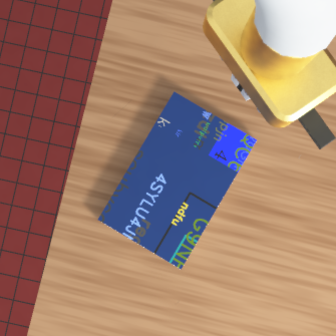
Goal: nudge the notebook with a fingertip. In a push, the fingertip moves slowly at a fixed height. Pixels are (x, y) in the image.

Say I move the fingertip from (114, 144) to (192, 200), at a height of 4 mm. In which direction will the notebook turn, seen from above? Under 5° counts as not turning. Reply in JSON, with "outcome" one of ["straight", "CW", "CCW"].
{"outcome": "CCW"}
